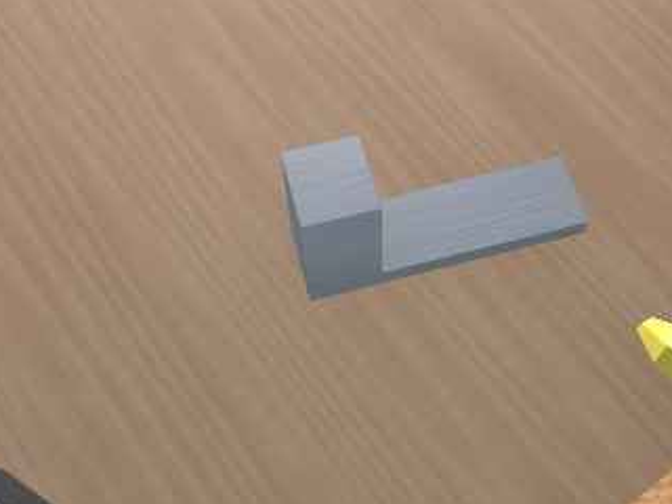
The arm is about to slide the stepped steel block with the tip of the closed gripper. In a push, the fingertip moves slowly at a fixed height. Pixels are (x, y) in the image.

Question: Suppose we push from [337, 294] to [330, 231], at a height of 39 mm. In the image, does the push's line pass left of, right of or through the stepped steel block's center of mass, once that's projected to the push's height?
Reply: Left of it

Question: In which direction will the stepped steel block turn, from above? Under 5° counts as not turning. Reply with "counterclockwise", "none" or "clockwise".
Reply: clockwise
